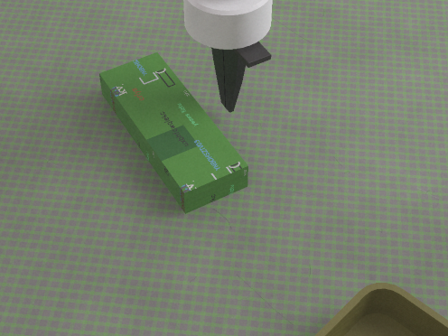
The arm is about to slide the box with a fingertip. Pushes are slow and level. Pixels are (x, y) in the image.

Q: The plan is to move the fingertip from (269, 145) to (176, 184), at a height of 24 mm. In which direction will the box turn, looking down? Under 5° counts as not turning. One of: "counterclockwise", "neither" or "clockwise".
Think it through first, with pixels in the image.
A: In the image, it goes mostly left.
The center of mass is at (170, 127). Projected to the push's height, it's at (170, 121).
The push's line passes below the center of mass.
Pushing left, below the center of mass, turns it clockwise.
Answer: clockwise
